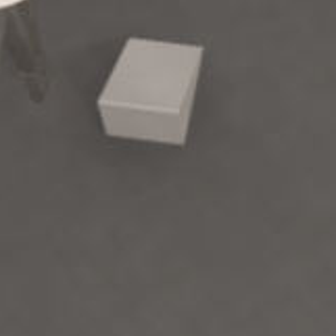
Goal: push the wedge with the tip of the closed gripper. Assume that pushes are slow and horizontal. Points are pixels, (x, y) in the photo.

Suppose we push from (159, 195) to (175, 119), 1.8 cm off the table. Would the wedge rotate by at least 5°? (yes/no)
yes

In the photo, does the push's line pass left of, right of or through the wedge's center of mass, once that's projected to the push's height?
Right of it

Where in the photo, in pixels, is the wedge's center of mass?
(150, 93)

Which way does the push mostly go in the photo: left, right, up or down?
up
